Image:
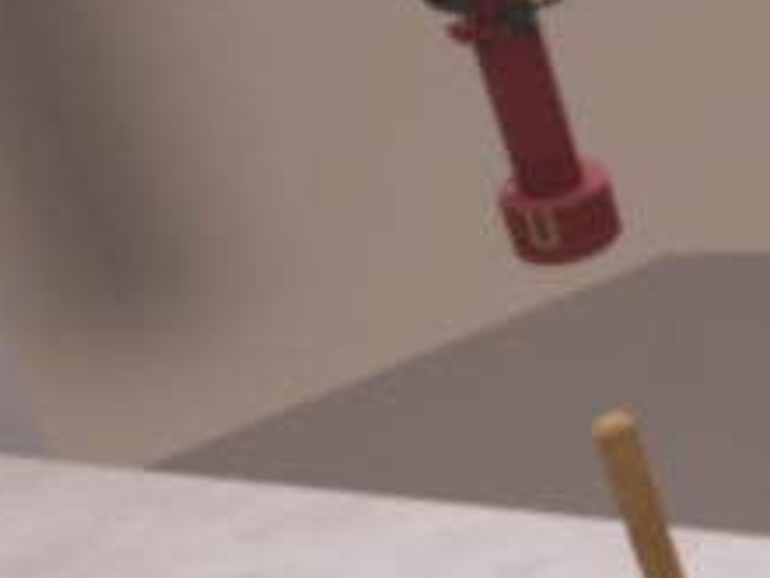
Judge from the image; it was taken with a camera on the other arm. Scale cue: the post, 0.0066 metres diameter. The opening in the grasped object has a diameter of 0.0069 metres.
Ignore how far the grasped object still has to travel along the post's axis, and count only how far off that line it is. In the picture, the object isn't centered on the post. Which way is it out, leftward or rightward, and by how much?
Rightward, 2.6 mm
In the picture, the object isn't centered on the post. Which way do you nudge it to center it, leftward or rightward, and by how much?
Leftward, 2.6 mm
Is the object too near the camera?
No
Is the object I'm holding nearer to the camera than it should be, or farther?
It's farther than it should be.
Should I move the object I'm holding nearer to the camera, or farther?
I should move it nearer.
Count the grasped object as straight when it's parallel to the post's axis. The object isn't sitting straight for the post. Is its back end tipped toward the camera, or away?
Toward
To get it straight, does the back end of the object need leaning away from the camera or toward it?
Away from the camera
